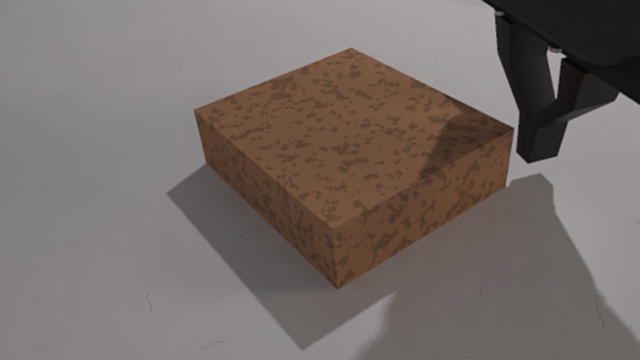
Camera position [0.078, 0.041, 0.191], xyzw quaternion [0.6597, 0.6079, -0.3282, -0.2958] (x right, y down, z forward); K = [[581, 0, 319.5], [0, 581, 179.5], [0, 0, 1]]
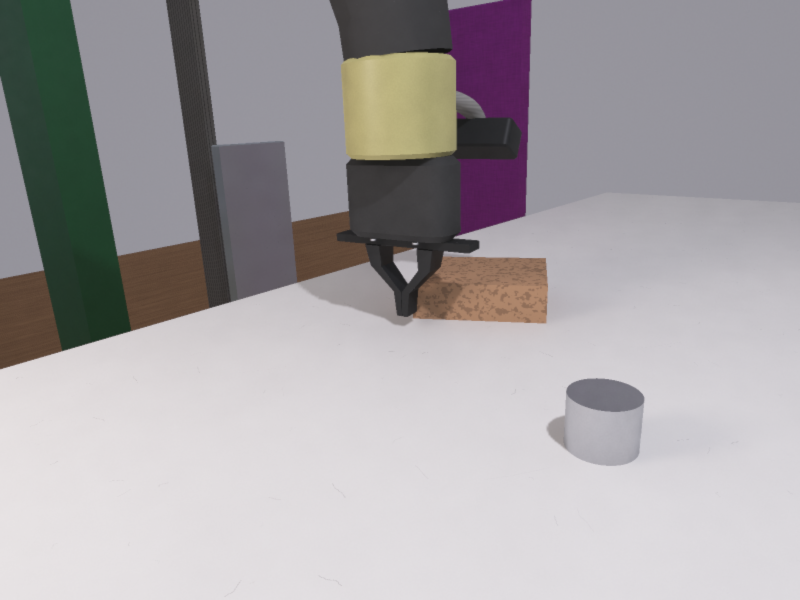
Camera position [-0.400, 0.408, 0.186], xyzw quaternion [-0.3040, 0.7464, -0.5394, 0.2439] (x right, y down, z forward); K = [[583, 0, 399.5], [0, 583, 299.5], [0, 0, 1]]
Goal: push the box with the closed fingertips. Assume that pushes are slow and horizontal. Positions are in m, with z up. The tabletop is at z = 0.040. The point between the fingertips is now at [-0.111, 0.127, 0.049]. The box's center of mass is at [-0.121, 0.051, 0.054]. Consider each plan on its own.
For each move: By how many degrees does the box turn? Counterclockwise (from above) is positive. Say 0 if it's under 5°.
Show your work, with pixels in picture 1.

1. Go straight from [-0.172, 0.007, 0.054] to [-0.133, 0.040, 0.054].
Center of mass: [345, 147]
Path: [247, 94] to [318, 132]
Looking along the push, its line passes 0.001 m right of the center of mass.
That leaves almost no lever to turn it.
Answer: 0

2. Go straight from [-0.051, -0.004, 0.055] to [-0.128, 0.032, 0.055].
Center of mass: [345, 147]
Path: [191, 283] to [299, 139]
Looking along the push, its line passes 0.020 m left of the center of mass.
Pushing on the left turns it clockwise.
Answer: -24

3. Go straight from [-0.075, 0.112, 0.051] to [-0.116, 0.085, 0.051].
Center of mass: [345, 147]
Path: [528, 212] to [430, 153]
Looking along the push, its line passes 0.026 m right of the center of mass.
Pushing on the right turns it counterclockwise.
Answer: 18
